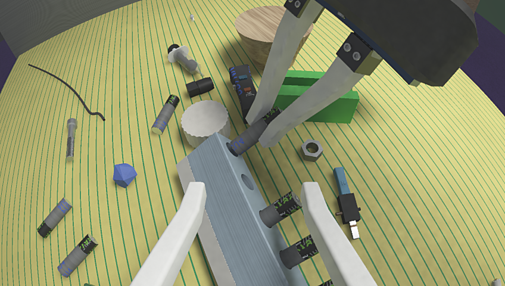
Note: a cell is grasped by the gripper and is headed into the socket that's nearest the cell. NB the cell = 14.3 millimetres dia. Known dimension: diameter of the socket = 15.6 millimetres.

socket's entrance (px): x=232, y=149
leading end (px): x=235, y=148
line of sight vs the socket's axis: 71°
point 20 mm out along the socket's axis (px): x=249, y=135
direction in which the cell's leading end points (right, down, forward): [-0.78, 0.59, 0.22]
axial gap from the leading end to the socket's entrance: 3.3 mm
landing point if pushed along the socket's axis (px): x=232, y=150
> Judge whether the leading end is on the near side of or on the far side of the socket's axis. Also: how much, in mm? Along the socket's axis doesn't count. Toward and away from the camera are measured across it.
Can't tell exactly from this view: somewhere between 8.0 mm to the near side and 3.0 mm to the far side. A closer look or another angle would help.
